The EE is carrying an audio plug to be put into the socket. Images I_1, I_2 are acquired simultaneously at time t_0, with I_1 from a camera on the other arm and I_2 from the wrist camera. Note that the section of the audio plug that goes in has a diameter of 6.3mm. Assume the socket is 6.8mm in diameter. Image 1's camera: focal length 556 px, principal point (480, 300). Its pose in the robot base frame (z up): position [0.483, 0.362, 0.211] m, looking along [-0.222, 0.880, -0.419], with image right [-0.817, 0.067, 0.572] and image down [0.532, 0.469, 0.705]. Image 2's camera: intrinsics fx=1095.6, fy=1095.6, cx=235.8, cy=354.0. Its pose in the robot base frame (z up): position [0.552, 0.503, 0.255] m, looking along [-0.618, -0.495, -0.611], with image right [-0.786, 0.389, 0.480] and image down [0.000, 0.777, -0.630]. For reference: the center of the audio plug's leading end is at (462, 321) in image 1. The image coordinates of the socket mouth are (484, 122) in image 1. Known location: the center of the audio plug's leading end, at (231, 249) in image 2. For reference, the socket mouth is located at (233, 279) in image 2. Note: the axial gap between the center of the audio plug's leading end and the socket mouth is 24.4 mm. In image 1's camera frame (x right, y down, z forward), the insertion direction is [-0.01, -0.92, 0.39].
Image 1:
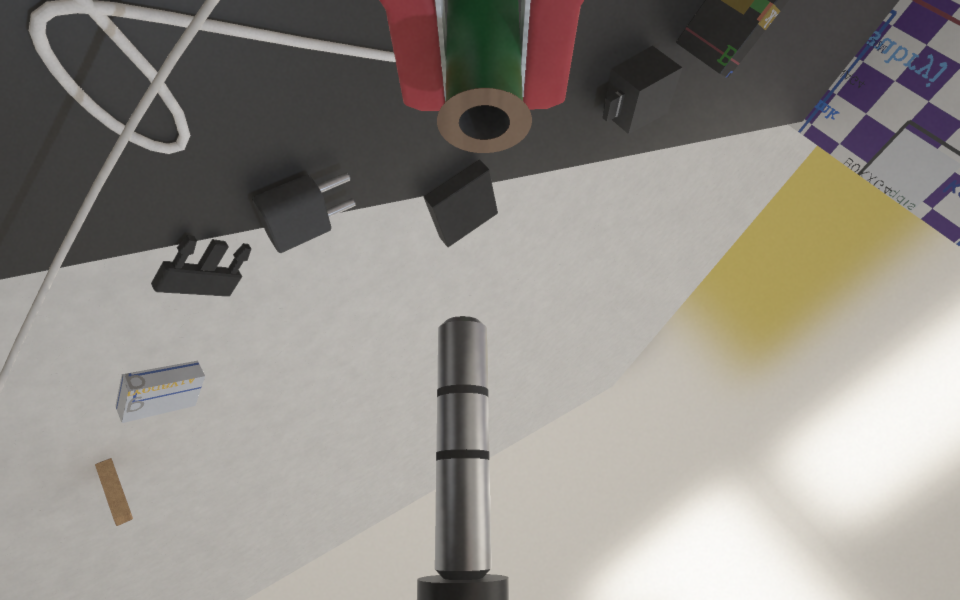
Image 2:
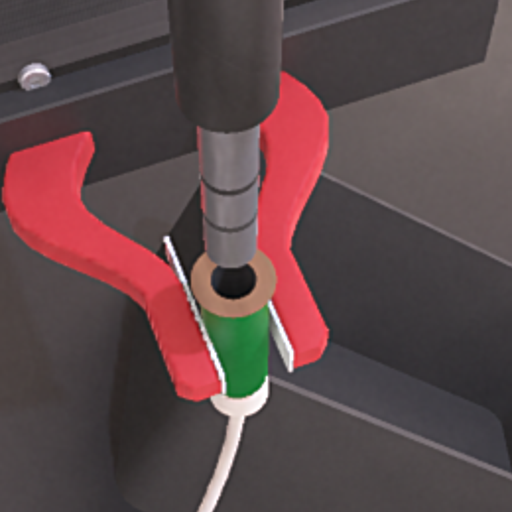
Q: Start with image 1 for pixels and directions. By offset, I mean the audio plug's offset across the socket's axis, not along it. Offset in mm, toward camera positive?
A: -9.4 mm
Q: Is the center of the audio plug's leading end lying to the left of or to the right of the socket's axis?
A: left
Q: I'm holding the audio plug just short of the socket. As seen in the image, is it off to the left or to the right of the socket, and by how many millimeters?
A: To the left, 2.9 mm
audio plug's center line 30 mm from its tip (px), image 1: (463, 578)
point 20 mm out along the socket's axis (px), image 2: (230, 201)
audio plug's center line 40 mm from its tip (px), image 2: (225, 17)
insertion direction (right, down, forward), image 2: [0.02, 0.44, 0.90]
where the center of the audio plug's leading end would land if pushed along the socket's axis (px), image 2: (235, 340)
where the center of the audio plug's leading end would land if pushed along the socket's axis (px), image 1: (463, 166)
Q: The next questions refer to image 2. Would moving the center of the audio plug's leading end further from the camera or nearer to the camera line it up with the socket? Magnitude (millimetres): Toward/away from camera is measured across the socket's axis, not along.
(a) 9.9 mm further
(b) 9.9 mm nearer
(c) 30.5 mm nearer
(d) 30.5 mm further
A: a
